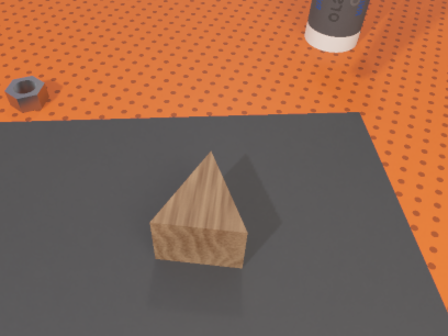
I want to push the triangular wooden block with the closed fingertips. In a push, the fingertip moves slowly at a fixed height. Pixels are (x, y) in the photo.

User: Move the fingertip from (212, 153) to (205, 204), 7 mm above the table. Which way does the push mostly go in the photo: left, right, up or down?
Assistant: down

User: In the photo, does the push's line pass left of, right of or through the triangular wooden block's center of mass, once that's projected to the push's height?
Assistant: Through it

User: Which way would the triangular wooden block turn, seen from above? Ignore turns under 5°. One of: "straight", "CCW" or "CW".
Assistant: straight
